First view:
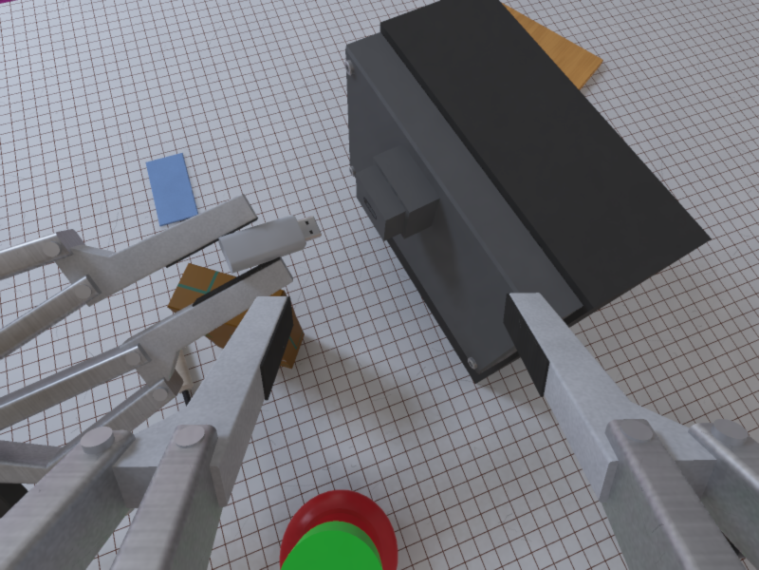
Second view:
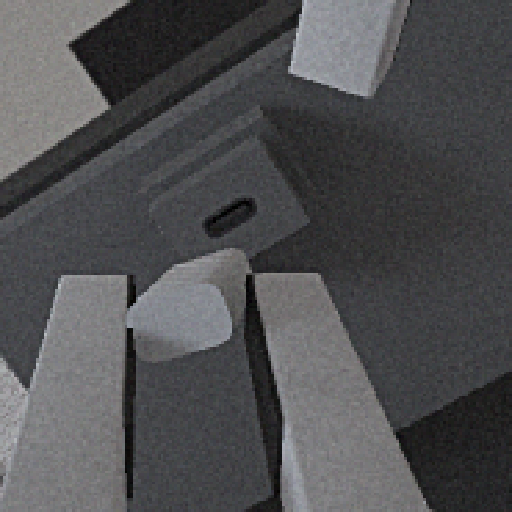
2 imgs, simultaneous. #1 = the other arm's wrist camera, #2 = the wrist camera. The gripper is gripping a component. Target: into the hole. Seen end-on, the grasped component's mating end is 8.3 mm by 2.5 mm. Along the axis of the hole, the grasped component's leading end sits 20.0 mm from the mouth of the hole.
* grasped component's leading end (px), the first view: x=316, y=226
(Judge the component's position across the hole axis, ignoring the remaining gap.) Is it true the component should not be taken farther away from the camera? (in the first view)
Yes
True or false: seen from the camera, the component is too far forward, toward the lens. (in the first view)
False
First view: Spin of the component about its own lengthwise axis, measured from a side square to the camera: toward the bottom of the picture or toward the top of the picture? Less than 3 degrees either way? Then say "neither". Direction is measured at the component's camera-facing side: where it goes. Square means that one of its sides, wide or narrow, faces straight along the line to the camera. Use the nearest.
up
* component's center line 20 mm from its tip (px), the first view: x=263, y=243
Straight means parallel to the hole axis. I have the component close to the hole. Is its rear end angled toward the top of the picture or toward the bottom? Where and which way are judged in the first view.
Top
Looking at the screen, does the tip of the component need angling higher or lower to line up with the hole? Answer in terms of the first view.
Higher
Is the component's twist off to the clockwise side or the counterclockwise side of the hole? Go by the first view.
clockwise
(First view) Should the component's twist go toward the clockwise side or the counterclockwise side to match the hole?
counterclockwise
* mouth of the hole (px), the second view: x=229, y=217
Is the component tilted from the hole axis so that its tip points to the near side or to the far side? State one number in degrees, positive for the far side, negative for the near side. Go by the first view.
+11
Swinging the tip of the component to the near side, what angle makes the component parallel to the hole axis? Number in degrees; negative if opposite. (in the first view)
+11
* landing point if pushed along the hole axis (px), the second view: x=218, y=231
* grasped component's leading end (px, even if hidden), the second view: x=217, y=273
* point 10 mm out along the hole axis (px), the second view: x=229, y=236
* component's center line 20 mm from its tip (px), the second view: x=196, y=300
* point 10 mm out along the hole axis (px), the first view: x=345, y=219
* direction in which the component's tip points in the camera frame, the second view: [0.20, -0.15, 0.97]
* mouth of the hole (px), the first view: x=370, y=208
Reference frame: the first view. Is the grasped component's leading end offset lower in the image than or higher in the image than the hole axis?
higher
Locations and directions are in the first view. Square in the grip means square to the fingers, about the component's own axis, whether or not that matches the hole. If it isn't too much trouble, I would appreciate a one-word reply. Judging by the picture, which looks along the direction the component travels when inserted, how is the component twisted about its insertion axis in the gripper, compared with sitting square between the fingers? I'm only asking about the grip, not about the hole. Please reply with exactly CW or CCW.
CCW
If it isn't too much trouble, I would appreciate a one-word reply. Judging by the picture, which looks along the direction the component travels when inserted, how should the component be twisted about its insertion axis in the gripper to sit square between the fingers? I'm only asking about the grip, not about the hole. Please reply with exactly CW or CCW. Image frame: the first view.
CW
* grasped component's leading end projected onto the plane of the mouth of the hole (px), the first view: x=366, y=203
